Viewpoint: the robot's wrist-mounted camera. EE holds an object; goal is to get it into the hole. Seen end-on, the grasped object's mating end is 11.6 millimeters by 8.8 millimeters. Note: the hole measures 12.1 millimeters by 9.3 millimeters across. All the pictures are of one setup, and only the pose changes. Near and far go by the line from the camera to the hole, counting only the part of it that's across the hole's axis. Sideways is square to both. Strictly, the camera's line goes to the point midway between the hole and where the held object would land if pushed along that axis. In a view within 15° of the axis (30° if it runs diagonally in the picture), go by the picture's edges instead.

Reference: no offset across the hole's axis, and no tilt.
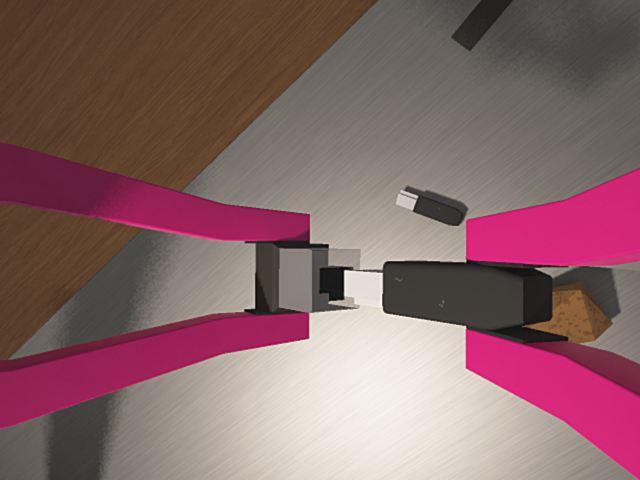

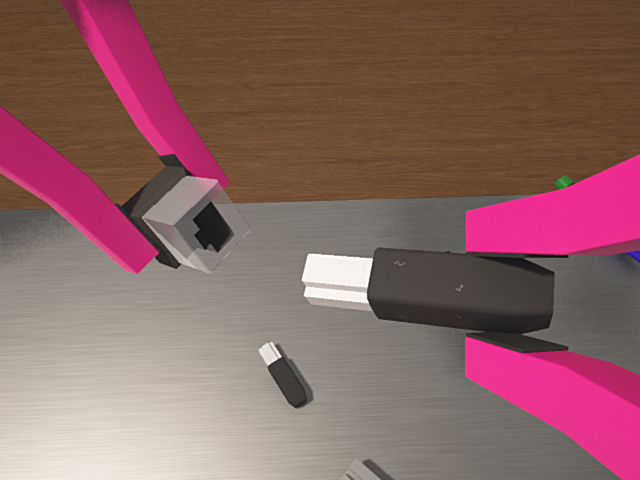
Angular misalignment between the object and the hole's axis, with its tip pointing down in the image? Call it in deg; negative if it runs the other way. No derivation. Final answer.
9

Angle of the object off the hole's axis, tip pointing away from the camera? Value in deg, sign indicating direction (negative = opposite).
-24

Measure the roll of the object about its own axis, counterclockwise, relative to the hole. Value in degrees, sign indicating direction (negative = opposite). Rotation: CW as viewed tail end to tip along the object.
15

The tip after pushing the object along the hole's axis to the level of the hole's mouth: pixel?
(231, 254)

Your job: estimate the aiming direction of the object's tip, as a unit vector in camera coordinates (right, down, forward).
[-0.94, -0.06, 0.34]

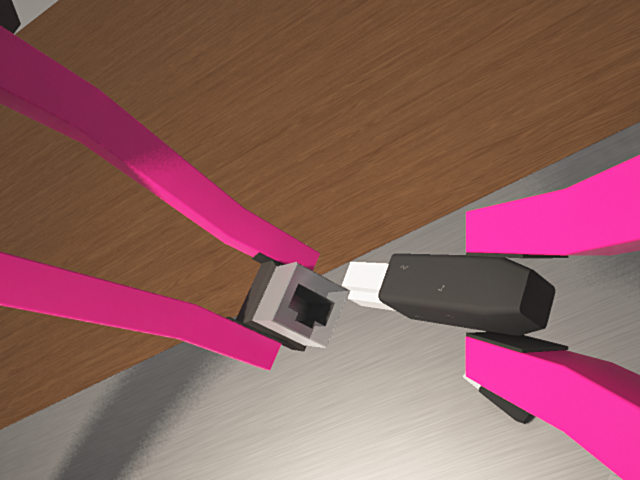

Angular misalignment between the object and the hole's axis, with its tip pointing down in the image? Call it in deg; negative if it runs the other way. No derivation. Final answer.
-8

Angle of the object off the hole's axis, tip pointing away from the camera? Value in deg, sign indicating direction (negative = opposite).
-11

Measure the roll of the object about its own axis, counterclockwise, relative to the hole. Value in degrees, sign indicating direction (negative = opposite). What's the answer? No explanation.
3

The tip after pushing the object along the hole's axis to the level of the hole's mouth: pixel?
(344, 284)

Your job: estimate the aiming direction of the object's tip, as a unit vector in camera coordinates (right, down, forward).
[-0.59, 0.00, 0.81]

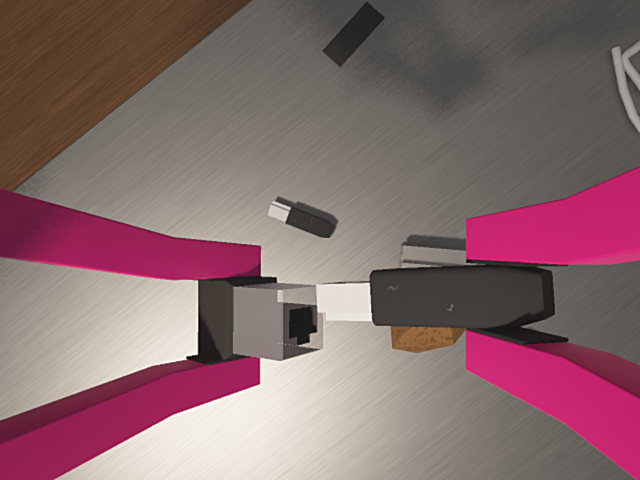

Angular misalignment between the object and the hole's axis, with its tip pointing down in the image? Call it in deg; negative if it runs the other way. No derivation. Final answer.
4

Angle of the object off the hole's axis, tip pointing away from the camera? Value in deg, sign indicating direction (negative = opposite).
1

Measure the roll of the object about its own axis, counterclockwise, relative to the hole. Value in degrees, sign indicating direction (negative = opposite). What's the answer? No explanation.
0

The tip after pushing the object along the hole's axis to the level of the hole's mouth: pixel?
(303, 294)

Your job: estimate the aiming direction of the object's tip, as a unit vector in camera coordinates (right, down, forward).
[-0.82, 0.07, 0.57]

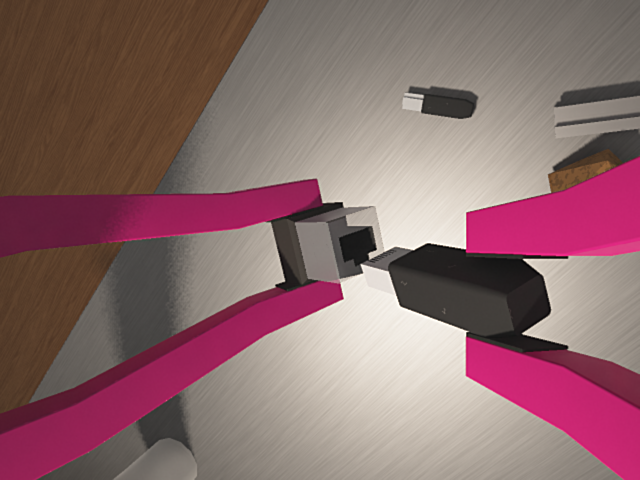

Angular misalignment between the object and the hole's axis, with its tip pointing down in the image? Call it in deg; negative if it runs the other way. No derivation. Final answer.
-5

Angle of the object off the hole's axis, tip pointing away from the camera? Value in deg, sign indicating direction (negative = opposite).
7

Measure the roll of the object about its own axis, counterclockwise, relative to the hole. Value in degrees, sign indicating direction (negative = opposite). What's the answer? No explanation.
8

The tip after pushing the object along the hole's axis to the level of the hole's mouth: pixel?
(366, 264)

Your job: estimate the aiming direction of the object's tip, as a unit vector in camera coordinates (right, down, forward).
[-0.44, -0.10, 0.89]

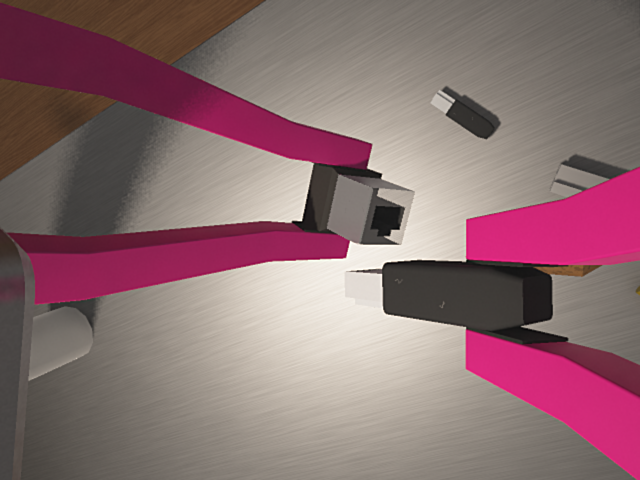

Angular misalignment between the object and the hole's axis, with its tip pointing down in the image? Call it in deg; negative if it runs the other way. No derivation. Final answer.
18

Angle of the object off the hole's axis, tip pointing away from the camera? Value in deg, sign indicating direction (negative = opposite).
8

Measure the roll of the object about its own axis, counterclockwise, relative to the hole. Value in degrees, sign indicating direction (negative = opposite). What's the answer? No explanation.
2

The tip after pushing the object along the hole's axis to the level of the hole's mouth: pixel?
(331, 264)

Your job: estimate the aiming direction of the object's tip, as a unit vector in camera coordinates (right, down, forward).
[-0.59, 0.00, 0.81]

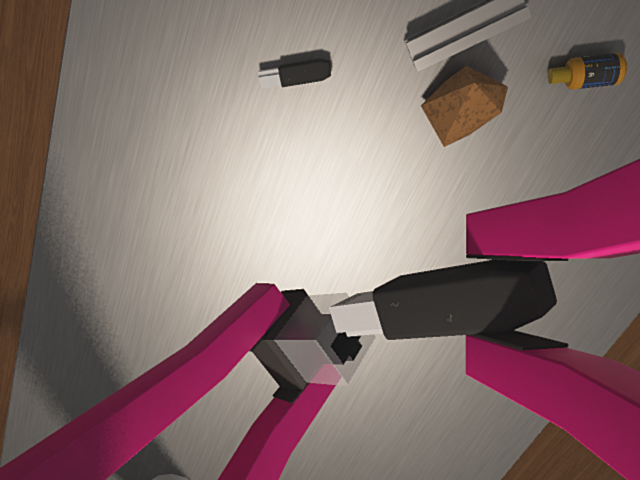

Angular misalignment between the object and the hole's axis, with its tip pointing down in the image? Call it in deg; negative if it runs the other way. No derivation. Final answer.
3

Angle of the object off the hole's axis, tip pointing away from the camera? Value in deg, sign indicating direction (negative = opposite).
0

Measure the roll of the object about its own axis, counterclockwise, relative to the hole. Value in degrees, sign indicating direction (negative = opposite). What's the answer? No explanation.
-25

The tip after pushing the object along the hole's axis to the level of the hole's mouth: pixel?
(330, 313)

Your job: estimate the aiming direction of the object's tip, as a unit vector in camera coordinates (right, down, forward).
[-0.70, 0.18, 0.69]
